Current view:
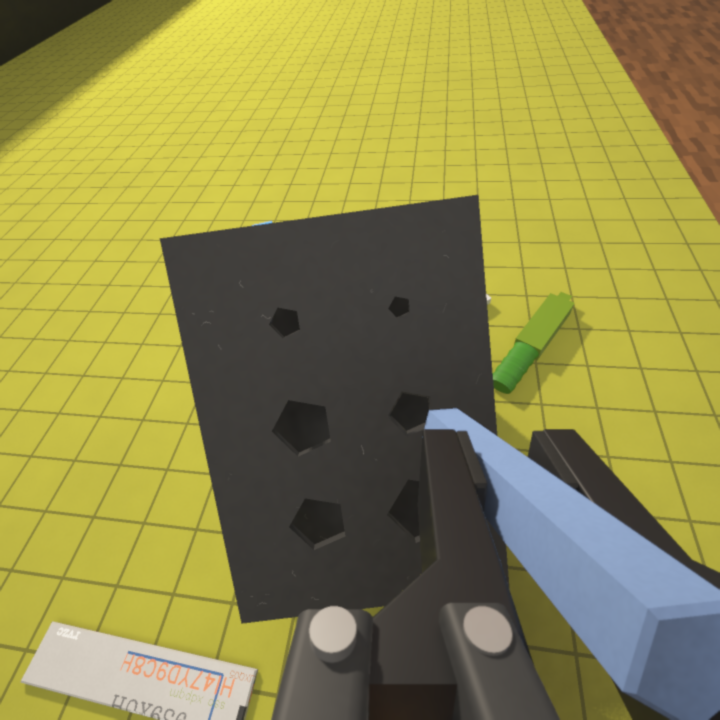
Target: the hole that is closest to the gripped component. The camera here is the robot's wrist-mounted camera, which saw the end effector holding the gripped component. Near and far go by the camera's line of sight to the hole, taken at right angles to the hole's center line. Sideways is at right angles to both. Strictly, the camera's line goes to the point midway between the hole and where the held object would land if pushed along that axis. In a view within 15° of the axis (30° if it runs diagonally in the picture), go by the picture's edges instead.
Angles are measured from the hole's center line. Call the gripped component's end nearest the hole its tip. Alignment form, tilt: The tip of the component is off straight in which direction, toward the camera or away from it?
The tip is off straight by 4° away from the camera.

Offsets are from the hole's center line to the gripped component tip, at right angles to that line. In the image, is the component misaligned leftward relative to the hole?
No

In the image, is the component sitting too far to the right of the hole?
Yes

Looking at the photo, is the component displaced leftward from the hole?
No

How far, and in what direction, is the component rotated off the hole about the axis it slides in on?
14 degrees counterclockwise

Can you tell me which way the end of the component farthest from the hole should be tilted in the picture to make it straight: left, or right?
Left

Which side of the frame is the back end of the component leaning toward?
Right
